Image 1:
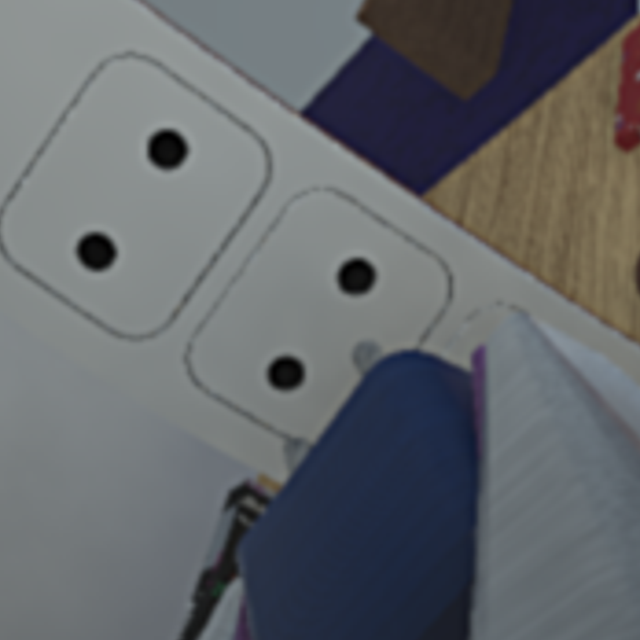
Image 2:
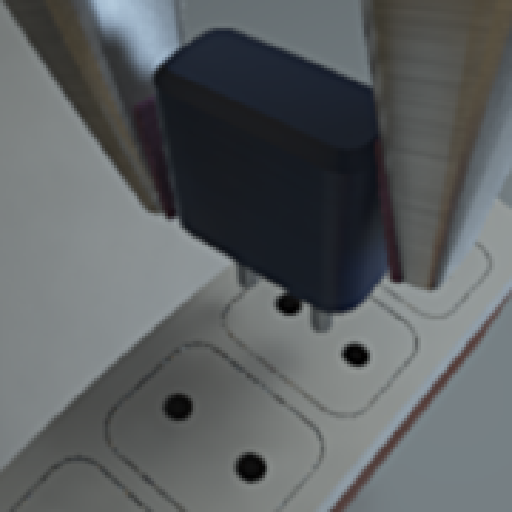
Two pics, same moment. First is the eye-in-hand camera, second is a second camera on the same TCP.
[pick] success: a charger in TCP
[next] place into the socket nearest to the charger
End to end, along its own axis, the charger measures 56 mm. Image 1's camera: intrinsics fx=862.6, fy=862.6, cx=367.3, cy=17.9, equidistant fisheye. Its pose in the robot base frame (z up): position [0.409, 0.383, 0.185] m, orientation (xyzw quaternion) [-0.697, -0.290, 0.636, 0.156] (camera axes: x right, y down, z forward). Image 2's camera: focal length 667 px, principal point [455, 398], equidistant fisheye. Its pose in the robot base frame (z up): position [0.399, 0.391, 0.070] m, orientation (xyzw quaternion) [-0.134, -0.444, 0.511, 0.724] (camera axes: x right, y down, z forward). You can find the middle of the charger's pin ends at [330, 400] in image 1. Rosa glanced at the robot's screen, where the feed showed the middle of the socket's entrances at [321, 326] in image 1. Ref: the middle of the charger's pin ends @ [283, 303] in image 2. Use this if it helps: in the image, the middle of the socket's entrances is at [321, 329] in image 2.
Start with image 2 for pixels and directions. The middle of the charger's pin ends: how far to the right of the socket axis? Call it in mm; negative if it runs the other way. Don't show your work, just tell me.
-9.1
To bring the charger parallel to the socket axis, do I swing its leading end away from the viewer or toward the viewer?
Toward
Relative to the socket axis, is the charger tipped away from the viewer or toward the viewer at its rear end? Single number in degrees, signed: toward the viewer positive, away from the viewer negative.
3
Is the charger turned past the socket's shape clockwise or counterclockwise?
counterclockwise
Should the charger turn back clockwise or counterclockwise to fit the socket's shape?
clockwise
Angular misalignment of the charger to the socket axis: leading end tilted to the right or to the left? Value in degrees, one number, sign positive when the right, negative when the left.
8
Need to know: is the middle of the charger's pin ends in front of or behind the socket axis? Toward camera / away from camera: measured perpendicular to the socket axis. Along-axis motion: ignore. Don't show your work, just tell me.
In front
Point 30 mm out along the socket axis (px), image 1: [355, 405]
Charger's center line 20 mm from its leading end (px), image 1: [360, 479]
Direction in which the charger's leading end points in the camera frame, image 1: [-0.23, -0.12, 0.97]
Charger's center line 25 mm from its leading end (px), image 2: [279, 221]
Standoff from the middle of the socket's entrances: 7.8 mm
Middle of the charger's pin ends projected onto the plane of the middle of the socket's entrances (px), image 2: [279, 324]
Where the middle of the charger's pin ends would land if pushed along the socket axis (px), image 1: [323, 380]
